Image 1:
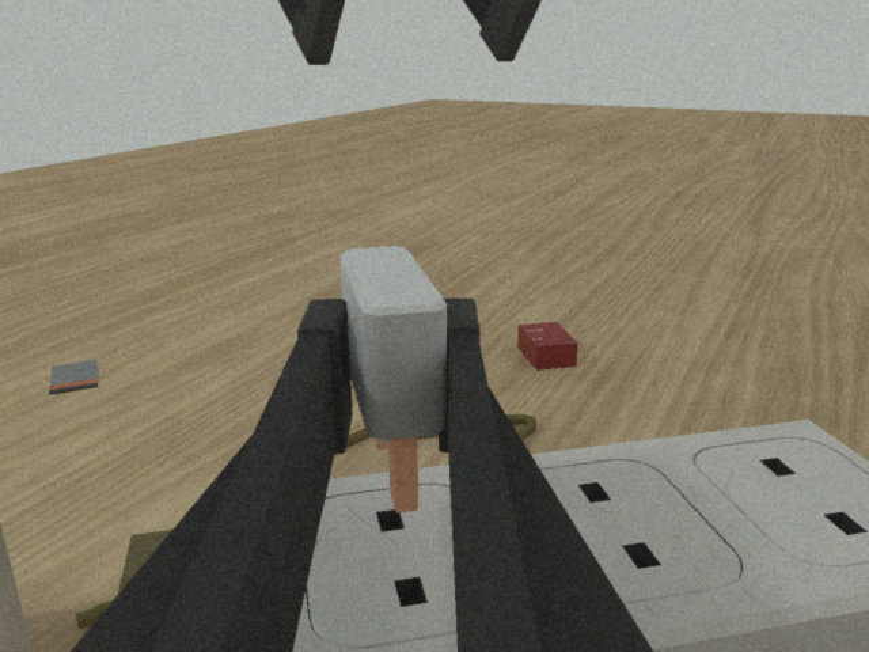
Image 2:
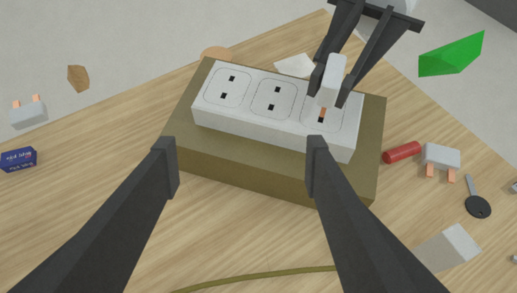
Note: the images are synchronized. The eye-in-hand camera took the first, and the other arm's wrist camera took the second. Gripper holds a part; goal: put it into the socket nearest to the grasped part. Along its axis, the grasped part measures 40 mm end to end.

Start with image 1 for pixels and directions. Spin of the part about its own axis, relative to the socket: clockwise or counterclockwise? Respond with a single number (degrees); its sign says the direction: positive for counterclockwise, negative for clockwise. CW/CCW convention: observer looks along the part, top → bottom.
0.0

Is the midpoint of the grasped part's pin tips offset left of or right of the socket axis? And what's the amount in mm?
0.7 mm left

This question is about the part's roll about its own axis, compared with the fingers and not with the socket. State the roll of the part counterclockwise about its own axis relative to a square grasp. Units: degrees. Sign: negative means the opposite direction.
12.2

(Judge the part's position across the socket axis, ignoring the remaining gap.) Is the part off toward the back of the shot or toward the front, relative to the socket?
Toward the back

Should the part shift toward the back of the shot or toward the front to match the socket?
Toward the front

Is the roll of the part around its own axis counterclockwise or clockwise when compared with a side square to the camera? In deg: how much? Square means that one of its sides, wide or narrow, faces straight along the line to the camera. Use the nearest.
9.0° counterclockwise
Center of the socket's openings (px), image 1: (399, 553)
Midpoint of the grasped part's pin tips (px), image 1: (393, 471)
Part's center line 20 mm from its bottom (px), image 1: (391, 377)
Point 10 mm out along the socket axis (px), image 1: (398, 509)
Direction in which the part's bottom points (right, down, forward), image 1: [0.01, 0.93, 0.36]
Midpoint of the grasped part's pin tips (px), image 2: (324, 104)
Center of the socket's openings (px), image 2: (323, 109)
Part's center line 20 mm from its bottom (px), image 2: (329, 88)
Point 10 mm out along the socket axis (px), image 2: (325, 102)
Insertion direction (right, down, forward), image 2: [-0.01, 0.53, 0.85]
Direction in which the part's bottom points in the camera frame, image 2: [-0.01, 0.53, 0.85]
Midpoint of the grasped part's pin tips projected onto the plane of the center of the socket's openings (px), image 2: (321, 115)
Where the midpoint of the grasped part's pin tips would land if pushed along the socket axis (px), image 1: (395, 534)
